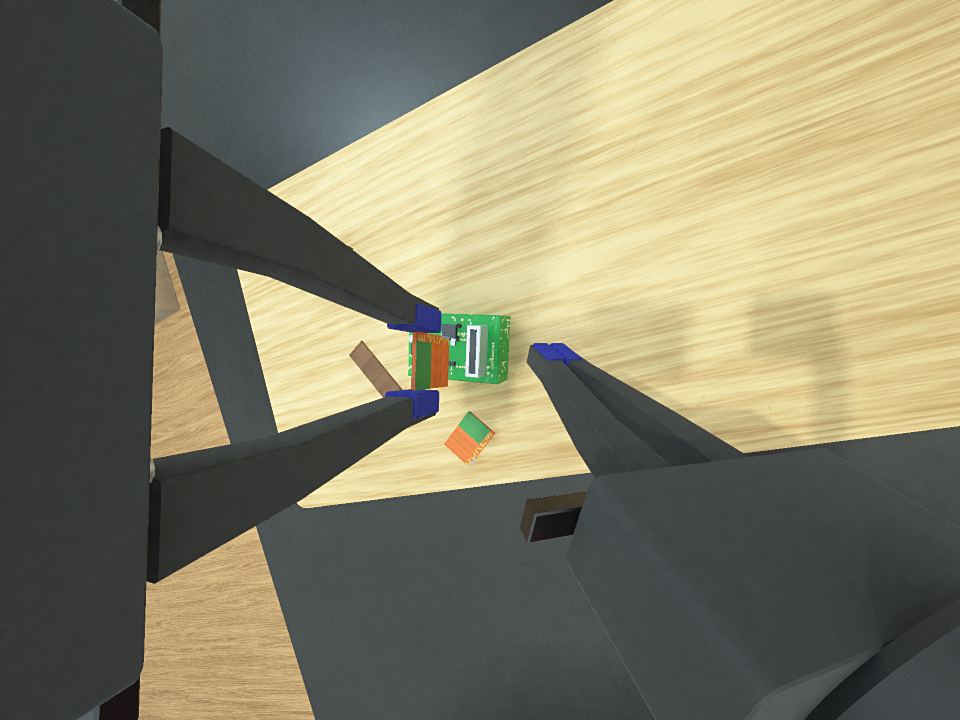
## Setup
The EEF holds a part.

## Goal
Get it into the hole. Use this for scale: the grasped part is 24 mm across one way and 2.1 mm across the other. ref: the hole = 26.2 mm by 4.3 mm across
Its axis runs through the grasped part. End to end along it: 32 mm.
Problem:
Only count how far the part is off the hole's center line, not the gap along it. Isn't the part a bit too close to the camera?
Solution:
Yes
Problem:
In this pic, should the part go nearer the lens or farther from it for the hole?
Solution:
Farther
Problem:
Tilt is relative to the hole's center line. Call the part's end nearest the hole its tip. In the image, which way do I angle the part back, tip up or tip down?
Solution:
Tip up
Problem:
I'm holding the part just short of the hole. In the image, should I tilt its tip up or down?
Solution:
Up
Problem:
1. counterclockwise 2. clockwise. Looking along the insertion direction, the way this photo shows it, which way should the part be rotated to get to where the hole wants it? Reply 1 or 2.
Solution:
2
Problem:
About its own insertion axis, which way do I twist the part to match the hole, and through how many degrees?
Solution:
Clockwise, through 2.8 degrees.
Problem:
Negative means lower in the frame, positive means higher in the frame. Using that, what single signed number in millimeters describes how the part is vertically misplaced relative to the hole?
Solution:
-2.7 mm
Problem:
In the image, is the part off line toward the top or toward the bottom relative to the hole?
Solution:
Toward the bottom
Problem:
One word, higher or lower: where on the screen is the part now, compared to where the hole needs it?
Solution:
lower
